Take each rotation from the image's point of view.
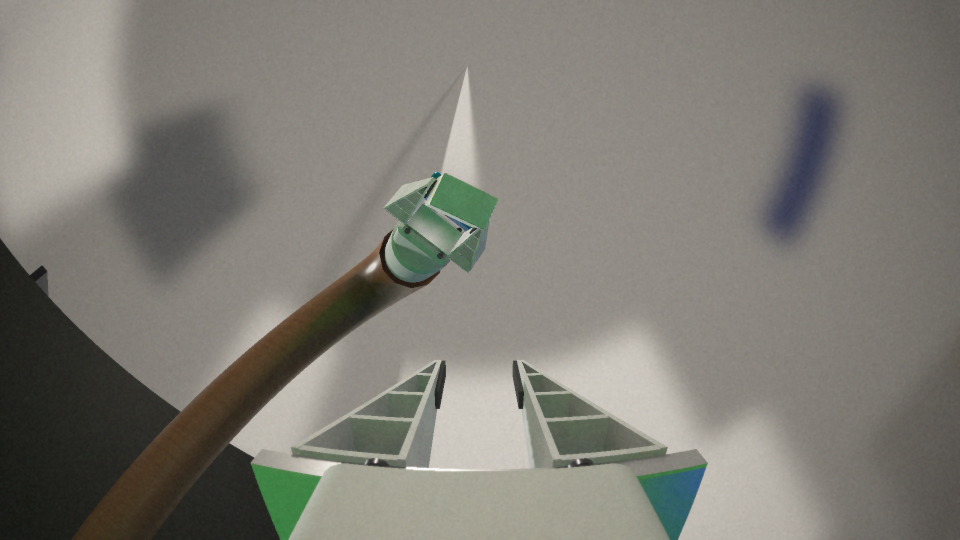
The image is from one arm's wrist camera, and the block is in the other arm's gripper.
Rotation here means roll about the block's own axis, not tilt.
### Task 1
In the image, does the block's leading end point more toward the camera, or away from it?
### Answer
toward

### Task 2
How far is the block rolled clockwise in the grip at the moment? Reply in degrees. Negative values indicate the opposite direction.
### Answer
-13

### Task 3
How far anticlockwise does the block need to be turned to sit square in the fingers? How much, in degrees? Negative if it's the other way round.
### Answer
-13
